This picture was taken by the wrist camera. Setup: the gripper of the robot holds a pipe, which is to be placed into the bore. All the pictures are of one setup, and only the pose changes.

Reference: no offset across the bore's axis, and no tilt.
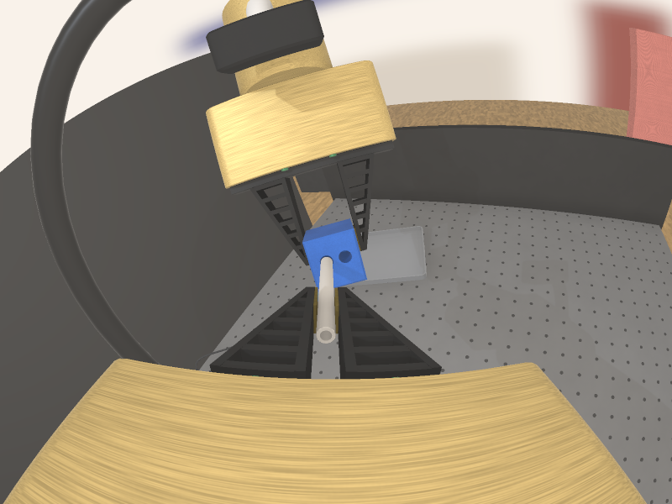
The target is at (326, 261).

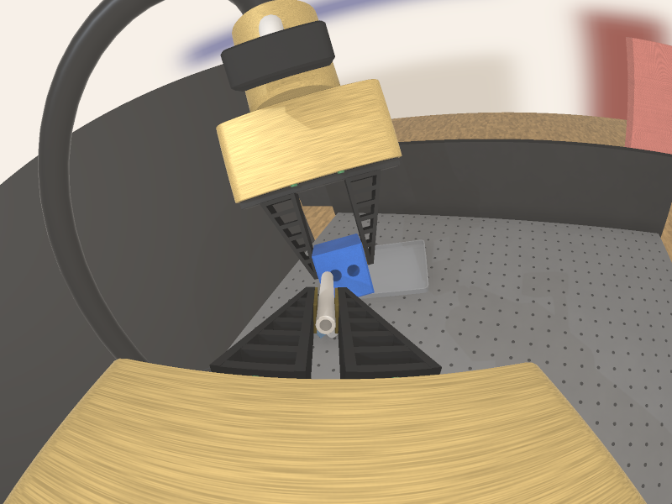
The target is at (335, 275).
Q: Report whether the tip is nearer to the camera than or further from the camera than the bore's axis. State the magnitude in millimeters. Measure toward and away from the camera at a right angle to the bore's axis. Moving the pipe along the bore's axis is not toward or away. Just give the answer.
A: 1 mm nearer
